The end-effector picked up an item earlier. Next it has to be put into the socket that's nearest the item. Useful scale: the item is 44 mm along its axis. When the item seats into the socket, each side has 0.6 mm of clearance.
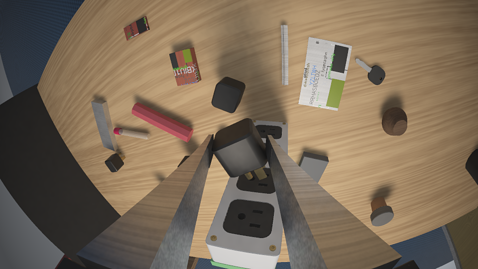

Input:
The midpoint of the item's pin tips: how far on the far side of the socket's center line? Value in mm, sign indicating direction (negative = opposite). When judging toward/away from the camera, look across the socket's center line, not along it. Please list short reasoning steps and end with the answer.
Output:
Leading end at (256, 175), socket at (258, 178)
Gap along the axis ≈ 12.3 mm
Pushed straight in, it lands at (256, 185)
Its miss has a component of 7.1 px nearer to the camera
Scale that way ≈ 0.81 px/mm
Offset = 7.1 / 0.81 = 8.8 mm
=> -8.8
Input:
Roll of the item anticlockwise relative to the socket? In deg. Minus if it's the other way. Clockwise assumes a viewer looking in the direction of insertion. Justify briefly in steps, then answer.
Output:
Across its leading end, its midline runs from (247, 178) to (266, 171)
Matched to the socket, that would run from (248, 177) to (266, 173)
So it's rolled about 13° anticlockwise
=> 13
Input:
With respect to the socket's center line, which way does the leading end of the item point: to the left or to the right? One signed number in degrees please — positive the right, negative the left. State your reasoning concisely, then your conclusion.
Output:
Leading end at (256, 175)
30 mm back along its center line: (240, 147)
If it were straight, that would be at (257, 145)
The difference has a component of 17.5 px to the left
At about 1.38 px/mm, that's 17.5 / 1.38 = 12.7 mm
Its tail end leans asin(12.7 / 30) = 25° that way, so its leading end points to the right
=> 25
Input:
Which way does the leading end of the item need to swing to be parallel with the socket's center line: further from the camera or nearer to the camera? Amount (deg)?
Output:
further, 1°
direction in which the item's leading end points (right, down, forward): [0.45, 0.79, 0.40]
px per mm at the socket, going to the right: 1.1
